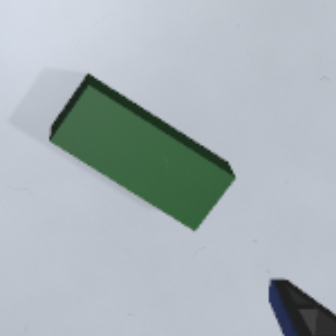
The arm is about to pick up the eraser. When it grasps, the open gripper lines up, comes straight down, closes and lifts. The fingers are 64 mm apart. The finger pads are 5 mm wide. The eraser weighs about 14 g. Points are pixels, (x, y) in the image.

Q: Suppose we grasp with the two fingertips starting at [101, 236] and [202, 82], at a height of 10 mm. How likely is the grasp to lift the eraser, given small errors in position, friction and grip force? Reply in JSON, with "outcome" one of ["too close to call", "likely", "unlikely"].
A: {"outcome": "too close to call"}
